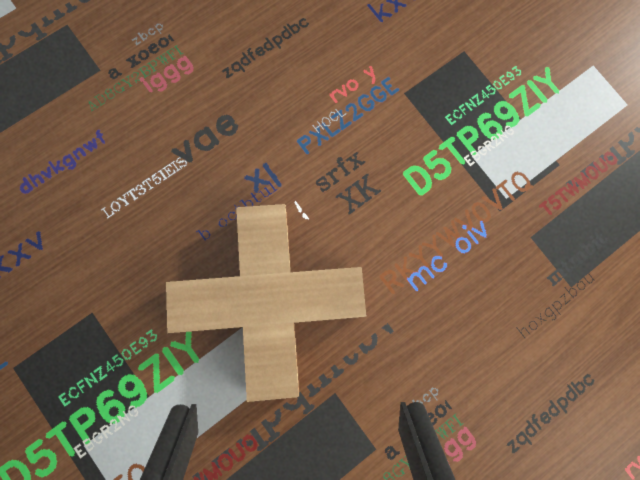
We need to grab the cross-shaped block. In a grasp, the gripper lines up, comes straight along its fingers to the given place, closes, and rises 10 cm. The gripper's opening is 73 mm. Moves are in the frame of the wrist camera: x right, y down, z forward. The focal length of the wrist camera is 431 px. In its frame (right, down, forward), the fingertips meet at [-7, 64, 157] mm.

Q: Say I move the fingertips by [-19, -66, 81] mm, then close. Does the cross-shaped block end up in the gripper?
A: No

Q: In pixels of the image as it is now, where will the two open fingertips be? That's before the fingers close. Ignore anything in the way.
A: [204, 236] and [337, 237]
